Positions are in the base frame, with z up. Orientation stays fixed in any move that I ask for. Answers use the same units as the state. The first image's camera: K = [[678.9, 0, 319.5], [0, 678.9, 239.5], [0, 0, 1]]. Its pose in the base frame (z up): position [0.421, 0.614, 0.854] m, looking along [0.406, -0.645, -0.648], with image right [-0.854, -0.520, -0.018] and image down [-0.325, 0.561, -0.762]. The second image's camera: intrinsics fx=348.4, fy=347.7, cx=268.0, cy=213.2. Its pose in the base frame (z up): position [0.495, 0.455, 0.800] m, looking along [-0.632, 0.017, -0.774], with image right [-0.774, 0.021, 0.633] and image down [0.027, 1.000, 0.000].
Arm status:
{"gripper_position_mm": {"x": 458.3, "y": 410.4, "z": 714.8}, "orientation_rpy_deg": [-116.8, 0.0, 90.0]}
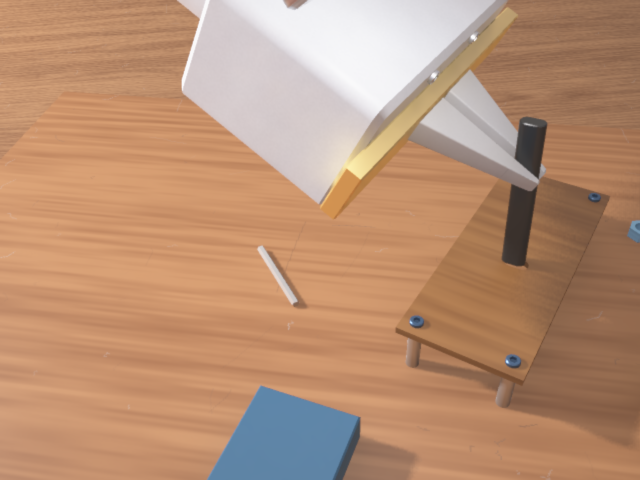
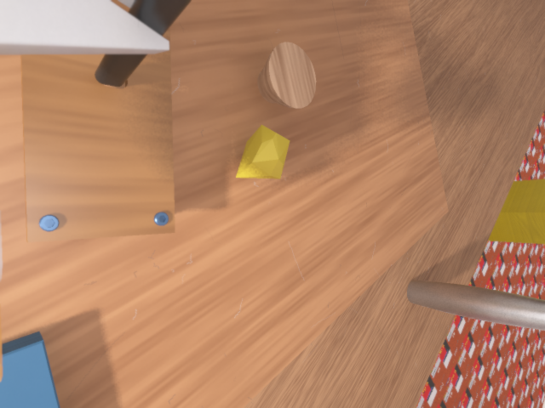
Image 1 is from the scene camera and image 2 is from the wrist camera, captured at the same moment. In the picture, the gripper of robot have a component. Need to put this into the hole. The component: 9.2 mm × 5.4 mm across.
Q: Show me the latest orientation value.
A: [-116.8, 0.0, 90.0]
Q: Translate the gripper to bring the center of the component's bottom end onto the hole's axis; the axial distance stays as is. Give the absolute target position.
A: {"x": 457.1, "y": 410.4, "z": 714.8}
